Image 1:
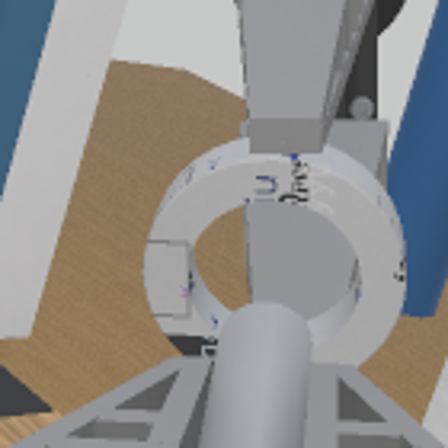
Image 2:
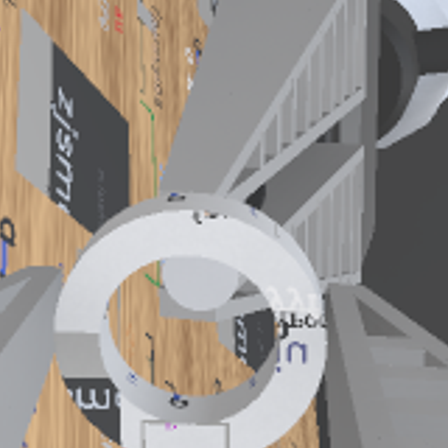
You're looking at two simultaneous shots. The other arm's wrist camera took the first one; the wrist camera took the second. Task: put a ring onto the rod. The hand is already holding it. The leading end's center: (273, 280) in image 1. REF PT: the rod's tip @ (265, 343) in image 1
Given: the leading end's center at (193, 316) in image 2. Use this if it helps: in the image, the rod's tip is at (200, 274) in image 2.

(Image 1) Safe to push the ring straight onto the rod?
Yes. It's lined up and straight, so push it straight on.
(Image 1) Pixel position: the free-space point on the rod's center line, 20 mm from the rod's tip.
(275, 267)
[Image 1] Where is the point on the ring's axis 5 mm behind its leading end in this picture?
(275, 263)
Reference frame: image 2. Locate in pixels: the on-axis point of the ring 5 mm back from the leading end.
(190, 331)
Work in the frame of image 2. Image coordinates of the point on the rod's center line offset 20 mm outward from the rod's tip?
(191, 327)
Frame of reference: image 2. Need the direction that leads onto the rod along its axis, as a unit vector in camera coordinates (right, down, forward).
[0.09, -0.21, 0.97]
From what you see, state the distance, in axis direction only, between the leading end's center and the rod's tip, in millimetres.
16.4 mm
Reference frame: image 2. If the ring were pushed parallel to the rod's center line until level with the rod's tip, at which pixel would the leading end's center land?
(200, 274)
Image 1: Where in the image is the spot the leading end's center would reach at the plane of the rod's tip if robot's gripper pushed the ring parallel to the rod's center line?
(265, 343)
